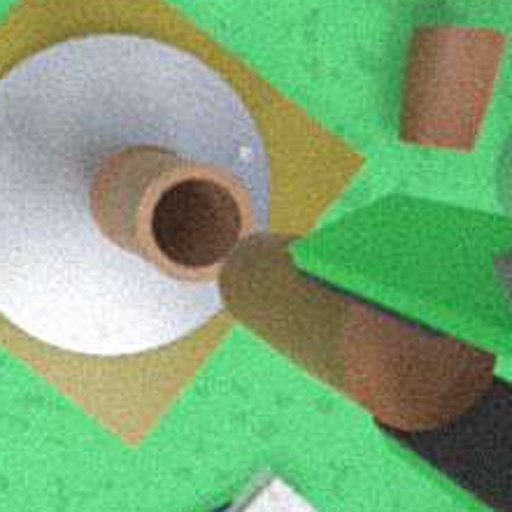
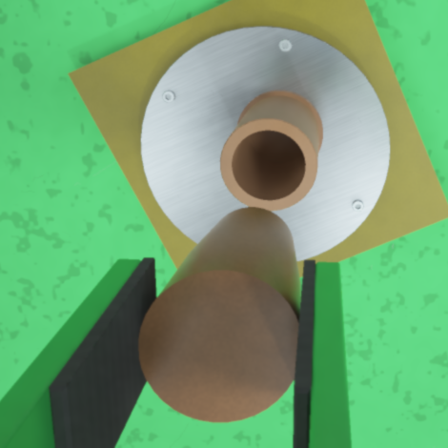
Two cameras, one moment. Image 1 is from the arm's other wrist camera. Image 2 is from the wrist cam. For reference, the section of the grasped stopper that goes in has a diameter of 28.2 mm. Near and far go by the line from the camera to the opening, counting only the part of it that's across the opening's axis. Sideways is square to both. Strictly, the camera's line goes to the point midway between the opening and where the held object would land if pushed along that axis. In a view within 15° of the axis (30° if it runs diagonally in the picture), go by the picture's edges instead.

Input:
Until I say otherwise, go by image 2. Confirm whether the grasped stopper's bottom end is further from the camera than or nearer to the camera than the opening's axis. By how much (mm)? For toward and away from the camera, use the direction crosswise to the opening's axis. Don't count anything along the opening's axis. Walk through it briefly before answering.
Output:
Image 2: leading end at [251, 247], opening at [268, 165]
Image 1: leading end at [265, 280], opening at [196, 223]
Let g be the gap along the axis, d the offset away from image 2's camera, and s the offset to the right in image 2
s ≈ 2.8 mm
In image 2 it looks 22.9 mm out along the axis: 0.35 g + 0.94 d - 0.02 s = 22.9
In image 1 it looks 18.9 mm out along the axis: 0.41 g - 0.74 d + 0.53 s = 18.9
Solving: g = 51.8 mm, d = 5.1 mm
So: 5.1 mm further
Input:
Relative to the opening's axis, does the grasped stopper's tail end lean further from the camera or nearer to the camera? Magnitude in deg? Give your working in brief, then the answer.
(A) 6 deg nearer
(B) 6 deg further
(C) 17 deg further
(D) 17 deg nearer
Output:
If it were straight, the grasped stopper would be seen about 30° from end-on
It's seen about 24° from end-on
Its tail end leans 30 - 24 = 6° nearer to the camera, so its leading end points further from the camera
So: A
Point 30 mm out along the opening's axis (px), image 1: [241, 244]
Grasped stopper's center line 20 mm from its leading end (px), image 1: [322, 303]
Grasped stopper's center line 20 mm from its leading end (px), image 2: [241, 282]
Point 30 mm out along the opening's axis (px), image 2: [258, 196]
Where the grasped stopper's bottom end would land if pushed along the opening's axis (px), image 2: [272, 180]
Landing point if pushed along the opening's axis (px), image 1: [181, 235]
